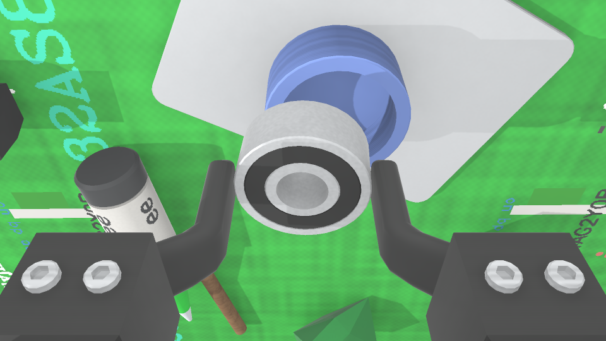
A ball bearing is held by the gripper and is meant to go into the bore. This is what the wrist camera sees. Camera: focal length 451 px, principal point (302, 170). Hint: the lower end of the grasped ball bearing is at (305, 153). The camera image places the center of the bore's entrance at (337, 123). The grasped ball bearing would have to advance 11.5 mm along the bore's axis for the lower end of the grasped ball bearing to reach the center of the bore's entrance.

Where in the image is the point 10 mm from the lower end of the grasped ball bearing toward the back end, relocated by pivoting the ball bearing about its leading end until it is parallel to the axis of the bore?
(305, 185)
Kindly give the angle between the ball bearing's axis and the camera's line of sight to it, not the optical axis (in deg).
40°
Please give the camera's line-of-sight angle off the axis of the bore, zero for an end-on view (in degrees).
37°
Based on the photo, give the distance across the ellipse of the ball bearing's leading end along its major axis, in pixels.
126 px
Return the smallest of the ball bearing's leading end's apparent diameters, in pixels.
97 px
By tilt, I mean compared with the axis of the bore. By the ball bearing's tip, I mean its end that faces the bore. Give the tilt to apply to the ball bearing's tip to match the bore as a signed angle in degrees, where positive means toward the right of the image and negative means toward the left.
-3°
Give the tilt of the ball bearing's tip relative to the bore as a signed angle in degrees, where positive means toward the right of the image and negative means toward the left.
+3°
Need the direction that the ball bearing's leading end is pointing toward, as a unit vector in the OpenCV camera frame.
[0.06, -0.67, 0.74]
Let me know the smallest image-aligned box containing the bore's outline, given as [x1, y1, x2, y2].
[279, 71, 396, 166]
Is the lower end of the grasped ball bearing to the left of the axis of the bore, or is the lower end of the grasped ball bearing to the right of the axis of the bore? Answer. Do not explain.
left
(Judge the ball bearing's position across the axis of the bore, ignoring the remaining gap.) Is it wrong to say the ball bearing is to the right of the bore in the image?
Yes
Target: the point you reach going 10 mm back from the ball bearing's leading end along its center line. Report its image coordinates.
(302, 185)
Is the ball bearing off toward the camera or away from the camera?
toward the camera
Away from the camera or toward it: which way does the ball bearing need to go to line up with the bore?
away
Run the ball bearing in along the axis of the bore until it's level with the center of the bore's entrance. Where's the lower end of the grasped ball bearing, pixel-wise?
(305, 122)
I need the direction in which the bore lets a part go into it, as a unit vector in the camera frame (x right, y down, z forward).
[0.00, -0.67, 0.74]
